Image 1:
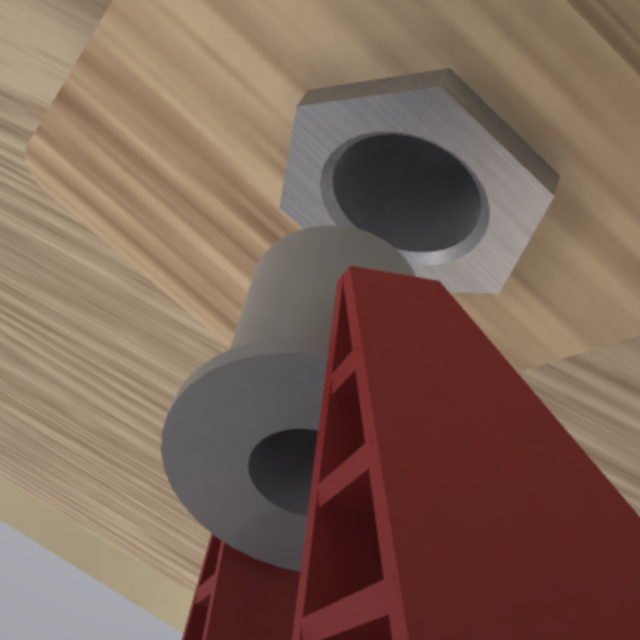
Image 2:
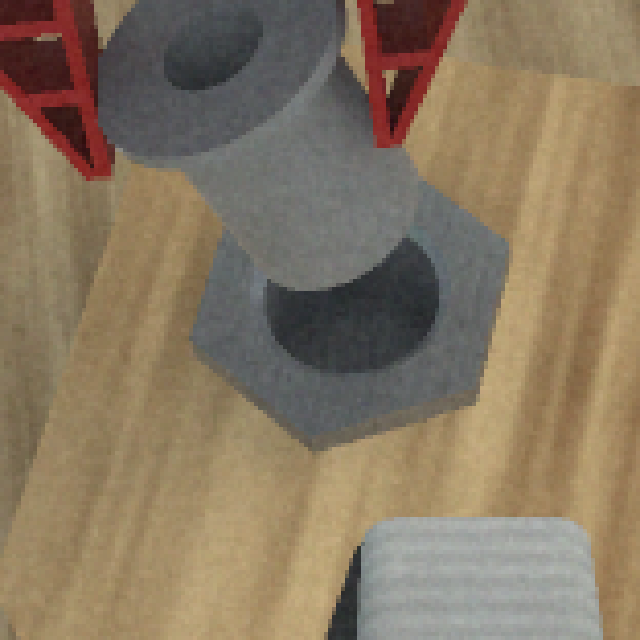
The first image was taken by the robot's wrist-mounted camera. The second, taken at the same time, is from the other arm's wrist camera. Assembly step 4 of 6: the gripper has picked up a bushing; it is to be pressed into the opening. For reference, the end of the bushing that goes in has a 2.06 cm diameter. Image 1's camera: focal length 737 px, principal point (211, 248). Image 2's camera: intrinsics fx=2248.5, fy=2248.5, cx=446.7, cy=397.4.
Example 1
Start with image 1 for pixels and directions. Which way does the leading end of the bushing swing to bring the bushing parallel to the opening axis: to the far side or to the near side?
near side
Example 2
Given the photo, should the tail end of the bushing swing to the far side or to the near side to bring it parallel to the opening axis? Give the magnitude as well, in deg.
far side, 18.9°
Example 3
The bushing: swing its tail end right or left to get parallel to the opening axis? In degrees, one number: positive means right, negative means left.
-10.6
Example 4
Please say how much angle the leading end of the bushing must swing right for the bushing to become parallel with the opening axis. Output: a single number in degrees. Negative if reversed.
10.6
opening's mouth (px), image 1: (400, 202)
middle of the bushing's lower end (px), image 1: (333, 299)
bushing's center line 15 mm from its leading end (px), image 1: (322, 378)
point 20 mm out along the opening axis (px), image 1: (351, 305)
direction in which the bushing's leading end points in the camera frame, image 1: [0.22, -0.50, 0.84]
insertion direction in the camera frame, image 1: [0.45, -0.66, 0.59]
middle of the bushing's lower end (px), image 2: (335, 213)
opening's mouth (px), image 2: (350, 290)
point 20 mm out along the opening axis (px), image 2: (334, 198)
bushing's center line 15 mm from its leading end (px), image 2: (272, 129)
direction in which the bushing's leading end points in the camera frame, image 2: [0.40, 0.53, 0.75]
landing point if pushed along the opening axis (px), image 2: (352, 307)
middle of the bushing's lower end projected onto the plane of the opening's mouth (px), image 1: (386, 194)
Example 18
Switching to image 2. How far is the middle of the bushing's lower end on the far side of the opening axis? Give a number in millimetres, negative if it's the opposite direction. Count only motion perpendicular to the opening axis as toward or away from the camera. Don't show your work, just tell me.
-2
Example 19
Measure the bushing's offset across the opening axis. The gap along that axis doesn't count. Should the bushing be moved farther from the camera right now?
Yes
